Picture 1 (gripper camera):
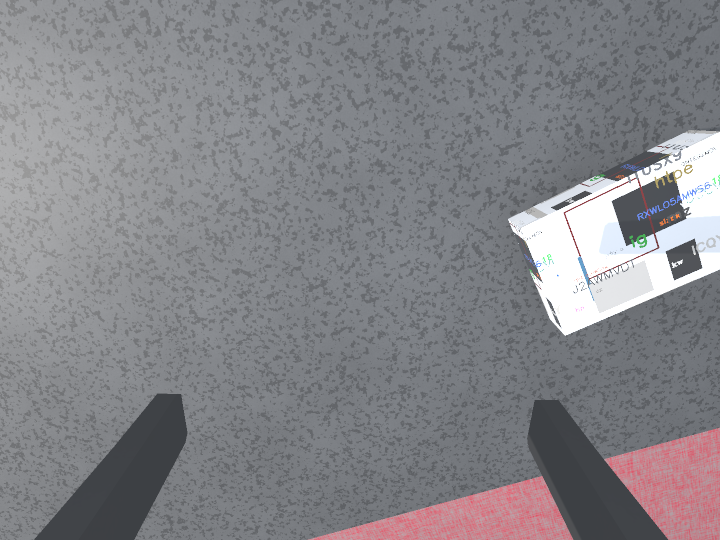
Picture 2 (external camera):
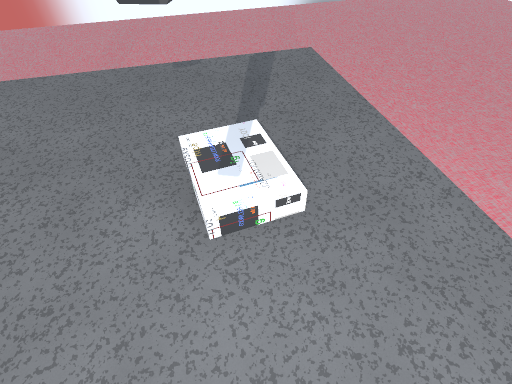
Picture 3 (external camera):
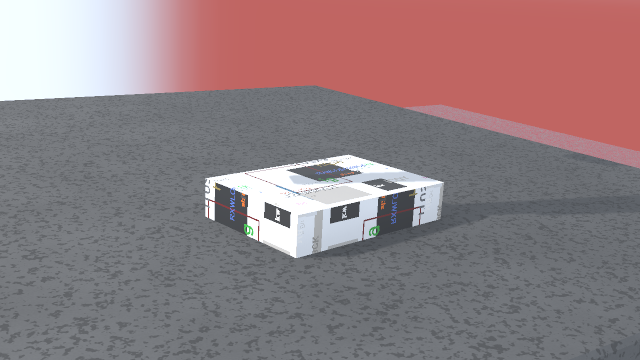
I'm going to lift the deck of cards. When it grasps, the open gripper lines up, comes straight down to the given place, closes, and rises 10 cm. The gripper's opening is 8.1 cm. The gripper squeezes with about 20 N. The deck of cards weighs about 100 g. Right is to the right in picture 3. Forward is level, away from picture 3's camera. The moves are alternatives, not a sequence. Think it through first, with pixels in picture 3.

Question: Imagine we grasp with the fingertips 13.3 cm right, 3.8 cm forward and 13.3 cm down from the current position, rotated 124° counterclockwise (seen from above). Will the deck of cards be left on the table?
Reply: Open fingertips: (269, 183) and (389, 221)
Their height above the table: 0.9 cm
Way in: clear.
The fingers overlap it by 1.1 cm from their tips.
Width at the pads: 6.9 cm
Once gripped, the pads press on it about 5° from head-on.
Weight: about 100 g
Center of mass: (326, 199), 0.1 cm horizontally from the middle of where it's gripped
The pads can hold that.
Answer: No.

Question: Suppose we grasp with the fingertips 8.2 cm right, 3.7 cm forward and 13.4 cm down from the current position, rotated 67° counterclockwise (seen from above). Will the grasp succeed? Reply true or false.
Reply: Open fingertips: (195, 224) and (243, 179)
Their height above the table: 0.7 cm
Way in: clear.
The fingers overlap it by 1.2 cm from their tips.
They meet a corner or a slope.
That's too steep for friction to hold.
Answer: false
